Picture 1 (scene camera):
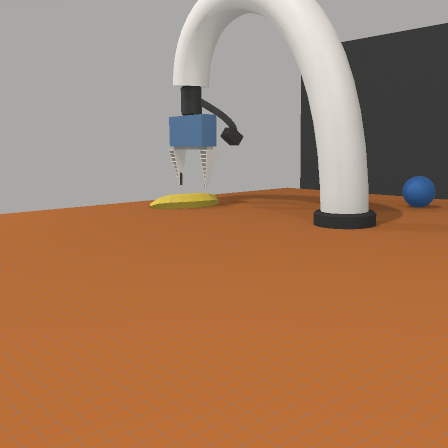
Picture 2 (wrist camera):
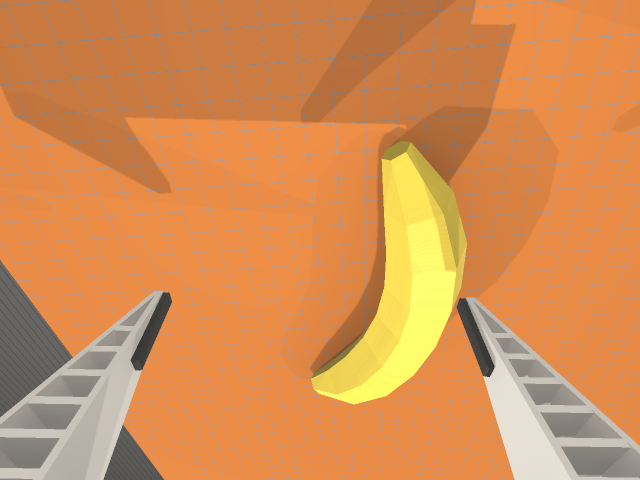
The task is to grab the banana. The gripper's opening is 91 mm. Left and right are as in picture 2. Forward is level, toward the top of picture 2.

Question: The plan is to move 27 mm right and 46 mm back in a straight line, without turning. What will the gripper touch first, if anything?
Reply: Nothing
